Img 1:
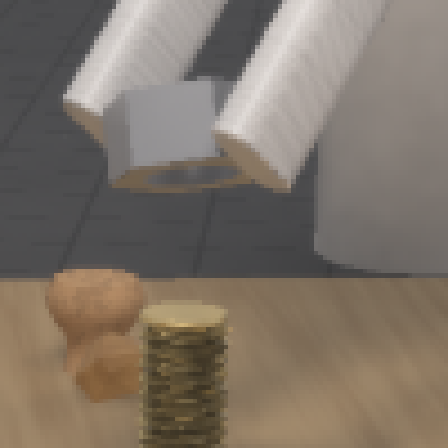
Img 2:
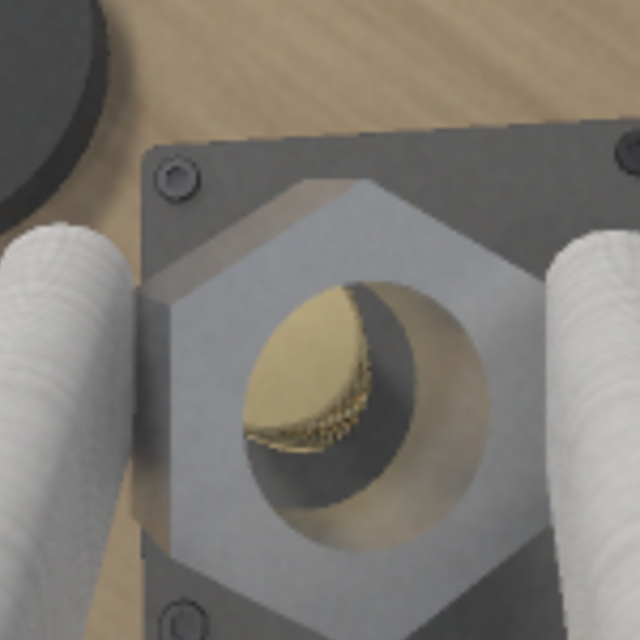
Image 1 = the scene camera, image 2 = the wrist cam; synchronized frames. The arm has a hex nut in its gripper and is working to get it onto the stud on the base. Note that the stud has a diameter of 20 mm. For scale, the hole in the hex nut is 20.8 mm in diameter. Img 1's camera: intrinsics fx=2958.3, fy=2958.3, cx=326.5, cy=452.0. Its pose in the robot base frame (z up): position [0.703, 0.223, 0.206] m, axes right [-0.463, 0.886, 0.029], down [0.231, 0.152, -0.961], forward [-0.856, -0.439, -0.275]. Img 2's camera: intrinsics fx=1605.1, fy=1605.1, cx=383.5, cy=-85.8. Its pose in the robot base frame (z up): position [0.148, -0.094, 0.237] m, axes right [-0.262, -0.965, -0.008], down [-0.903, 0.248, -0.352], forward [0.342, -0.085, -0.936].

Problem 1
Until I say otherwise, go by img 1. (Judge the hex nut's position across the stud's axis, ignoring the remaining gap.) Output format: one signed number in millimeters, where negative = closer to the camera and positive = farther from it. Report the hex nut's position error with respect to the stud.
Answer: 8.9
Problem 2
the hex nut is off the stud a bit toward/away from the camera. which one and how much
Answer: away, 8.9 mm
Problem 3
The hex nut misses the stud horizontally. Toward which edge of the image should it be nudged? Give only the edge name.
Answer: left
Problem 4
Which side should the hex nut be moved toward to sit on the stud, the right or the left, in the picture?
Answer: left
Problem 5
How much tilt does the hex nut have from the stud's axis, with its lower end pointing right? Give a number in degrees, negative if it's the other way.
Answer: 6
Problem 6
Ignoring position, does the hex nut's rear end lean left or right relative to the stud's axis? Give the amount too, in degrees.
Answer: left, 6°
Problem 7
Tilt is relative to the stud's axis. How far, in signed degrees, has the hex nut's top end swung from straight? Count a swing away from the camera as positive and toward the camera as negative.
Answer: +22°
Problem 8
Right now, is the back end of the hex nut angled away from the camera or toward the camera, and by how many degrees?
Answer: Away from the camera, 22 degrees
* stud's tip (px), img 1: (184, 311)
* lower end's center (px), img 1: (192, 176)
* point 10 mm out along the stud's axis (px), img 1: (185, 266)
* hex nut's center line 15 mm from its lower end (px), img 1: (186, 107)
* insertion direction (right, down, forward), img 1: [-0.03, 0.96, 0.28]
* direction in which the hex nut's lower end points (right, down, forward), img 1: [0.10, 0.99, -0.10]
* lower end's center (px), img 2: (308, 388)
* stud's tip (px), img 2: (272, 338)
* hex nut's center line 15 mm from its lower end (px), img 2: (362, 411)
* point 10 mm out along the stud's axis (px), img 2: (264, 327)
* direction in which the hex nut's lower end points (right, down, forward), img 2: [-0.33, 0.15, 0.93]
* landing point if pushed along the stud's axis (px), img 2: (321, 408)
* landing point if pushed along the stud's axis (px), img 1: (190, 302)
